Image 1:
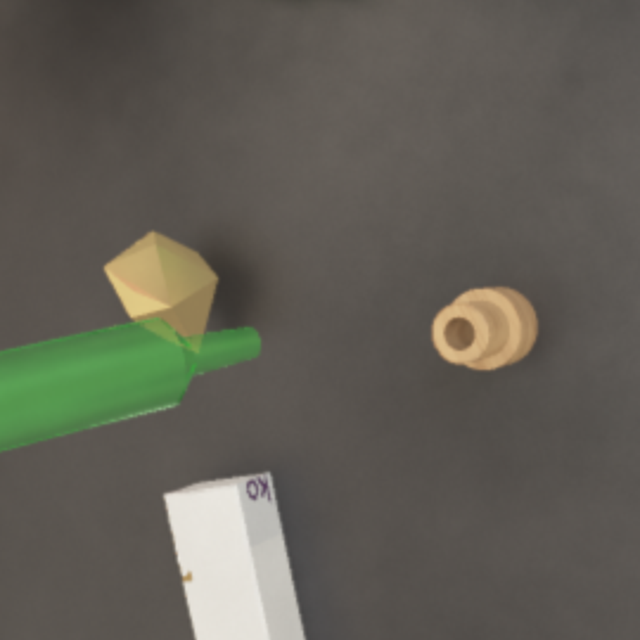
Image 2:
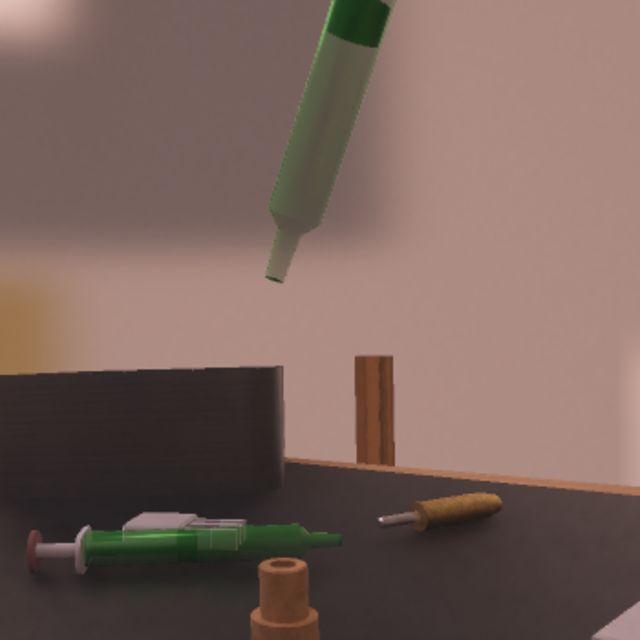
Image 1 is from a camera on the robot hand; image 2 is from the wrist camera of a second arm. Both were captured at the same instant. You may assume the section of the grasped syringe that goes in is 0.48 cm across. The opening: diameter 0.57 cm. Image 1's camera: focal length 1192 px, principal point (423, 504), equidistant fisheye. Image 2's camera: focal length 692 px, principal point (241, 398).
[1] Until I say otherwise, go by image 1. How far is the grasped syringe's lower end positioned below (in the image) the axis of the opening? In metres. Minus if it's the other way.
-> -0.004
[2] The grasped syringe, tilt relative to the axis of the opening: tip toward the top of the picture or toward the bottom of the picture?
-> up
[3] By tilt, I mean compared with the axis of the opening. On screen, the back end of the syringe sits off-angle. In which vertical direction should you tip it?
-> Up
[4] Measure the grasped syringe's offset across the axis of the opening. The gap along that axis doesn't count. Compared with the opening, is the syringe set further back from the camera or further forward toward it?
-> Further back
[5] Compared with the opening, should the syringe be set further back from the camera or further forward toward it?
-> Further forward
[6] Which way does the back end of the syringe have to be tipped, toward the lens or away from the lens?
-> Toward the lens
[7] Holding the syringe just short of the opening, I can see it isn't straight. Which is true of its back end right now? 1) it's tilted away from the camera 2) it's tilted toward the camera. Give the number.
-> 1
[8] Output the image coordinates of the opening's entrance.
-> (459, 333)
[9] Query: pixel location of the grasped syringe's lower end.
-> (252, 342)
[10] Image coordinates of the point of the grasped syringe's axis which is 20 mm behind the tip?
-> (109, 374)
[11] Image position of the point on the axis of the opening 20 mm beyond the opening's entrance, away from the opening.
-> (410, 343)
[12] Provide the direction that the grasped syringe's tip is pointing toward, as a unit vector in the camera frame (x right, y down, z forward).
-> [0.74, -0.26, 0.62]
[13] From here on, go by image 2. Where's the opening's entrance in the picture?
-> (283, 564)
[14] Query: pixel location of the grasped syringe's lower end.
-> (274, 279)
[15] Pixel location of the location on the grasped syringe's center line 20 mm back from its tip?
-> (306, 178)
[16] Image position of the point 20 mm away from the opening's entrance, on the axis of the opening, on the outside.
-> (280, 469)
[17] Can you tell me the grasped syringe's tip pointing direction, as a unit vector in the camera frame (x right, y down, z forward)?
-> [-0.29, 0.89, 0.34]
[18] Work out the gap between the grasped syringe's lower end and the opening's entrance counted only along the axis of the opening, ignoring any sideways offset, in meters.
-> 0.059
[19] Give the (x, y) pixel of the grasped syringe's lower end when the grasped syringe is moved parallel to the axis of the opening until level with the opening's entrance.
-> (281, 571)
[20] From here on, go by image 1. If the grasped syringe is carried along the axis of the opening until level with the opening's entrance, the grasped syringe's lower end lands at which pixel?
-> (437, 313)
